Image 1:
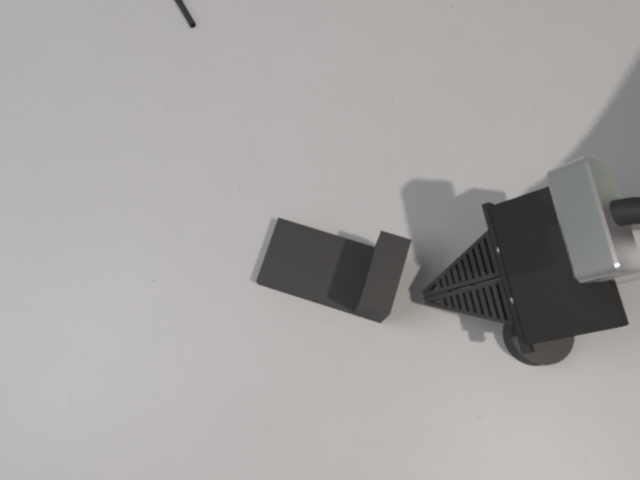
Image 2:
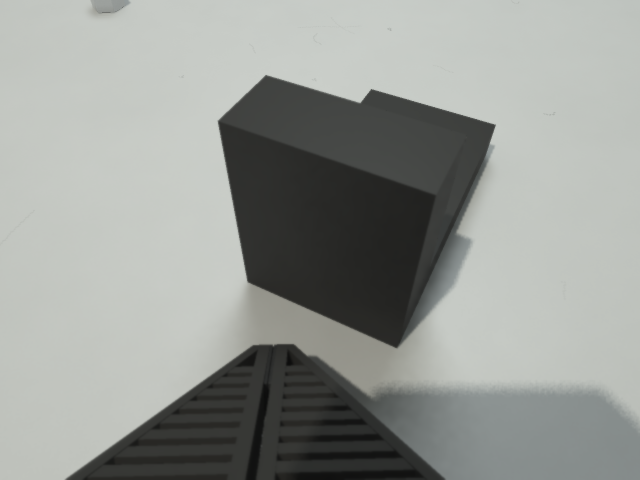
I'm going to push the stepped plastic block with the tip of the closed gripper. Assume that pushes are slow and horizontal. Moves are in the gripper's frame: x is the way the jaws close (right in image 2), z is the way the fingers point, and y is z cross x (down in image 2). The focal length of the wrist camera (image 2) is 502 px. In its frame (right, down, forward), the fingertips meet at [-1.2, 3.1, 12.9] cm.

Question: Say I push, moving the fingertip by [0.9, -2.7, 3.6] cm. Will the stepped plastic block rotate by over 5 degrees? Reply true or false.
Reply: true
